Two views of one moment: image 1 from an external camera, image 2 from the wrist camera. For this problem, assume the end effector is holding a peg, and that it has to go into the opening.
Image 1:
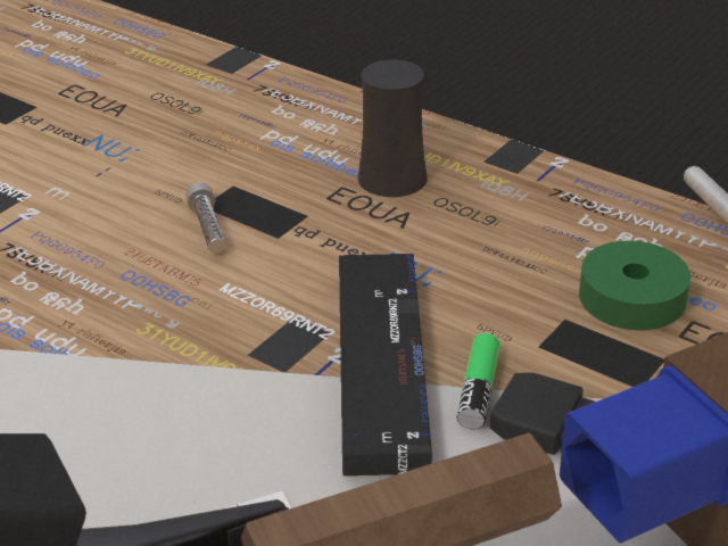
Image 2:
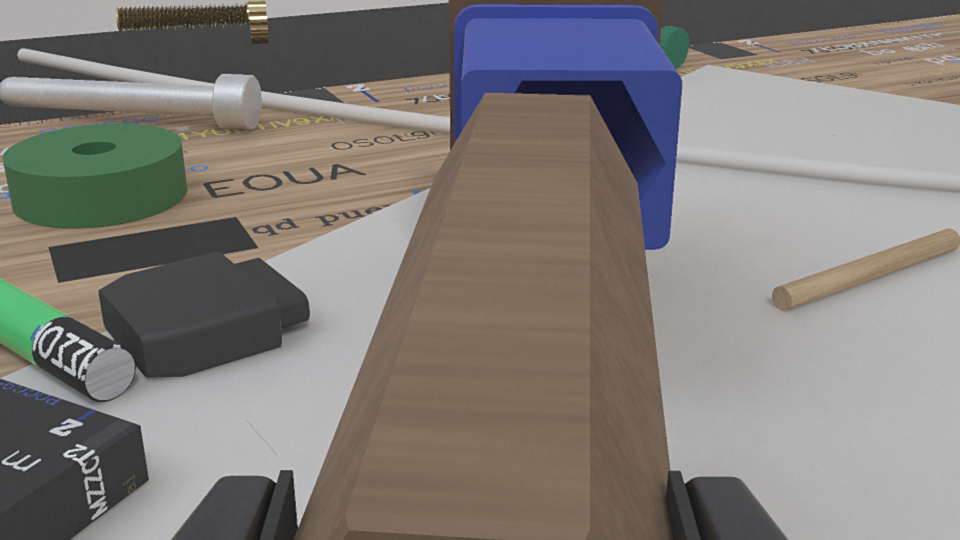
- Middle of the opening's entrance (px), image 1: [593, 477]
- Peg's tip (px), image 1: [539, 476]
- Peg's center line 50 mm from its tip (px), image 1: [385, 527]
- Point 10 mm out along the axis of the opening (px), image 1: [566, 489]
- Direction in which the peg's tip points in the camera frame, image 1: [0.92, -0.25, 0.30]
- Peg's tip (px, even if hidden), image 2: [535, 178]
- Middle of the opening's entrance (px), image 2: [568, 163]
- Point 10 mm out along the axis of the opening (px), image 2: [574, 186]
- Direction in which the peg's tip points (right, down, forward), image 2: [0.09, -0.42, 0.90]
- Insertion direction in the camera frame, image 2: [0.00, -0.41, 0.91]
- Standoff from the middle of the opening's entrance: 15.6 mm
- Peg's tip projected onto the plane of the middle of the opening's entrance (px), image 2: [530, 142]
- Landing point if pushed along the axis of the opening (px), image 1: [582, 458]

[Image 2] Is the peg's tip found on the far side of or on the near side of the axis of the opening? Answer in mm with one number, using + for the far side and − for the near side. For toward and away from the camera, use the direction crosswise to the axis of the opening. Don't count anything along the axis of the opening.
-4.3

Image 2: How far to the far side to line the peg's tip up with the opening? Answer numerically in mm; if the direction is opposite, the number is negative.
4.3

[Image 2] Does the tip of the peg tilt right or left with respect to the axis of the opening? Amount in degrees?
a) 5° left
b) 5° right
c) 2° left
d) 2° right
b

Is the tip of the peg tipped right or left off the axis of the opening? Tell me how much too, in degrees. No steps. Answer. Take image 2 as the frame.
Right, 5°

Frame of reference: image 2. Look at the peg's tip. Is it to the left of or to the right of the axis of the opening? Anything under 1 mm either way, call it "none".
Left
